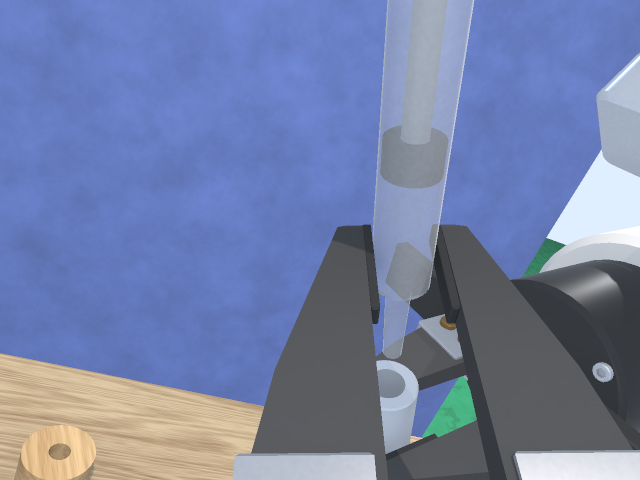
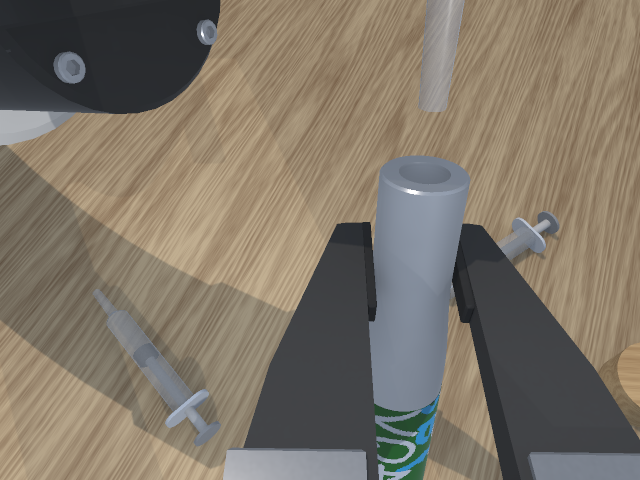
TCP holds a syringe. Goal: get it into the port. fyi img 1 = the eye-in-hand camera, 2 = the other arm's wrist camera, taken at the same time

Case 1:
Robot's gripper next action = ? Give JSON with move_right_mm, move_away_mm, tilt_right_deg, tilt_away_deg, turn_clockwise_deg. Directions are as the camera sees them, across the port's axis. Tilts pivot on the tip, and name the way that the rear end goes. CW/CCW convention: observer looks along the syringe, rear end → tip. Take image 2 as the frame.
{"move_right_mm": 0.2, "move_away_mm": 0.2, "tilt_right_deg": 0, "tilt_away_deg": 0, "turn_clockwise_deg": 0}
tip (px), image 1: (392, 351)
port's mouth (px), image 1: (387, 383)
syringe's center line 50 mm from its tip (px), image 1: (416, 130)
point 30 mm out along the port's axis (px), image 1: (398, 279)
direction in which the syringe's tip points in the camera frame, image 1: [0.01, 0.80, 0.59]
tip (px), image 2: (432, 107)
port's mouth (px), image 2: (424, 172)
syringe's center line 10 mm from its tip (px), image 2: (441, 34)
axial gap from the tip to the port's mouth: 10.3 mm
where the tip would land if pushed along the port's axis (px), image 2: (423, 173)
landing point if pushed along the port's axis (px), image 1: (388, 383)
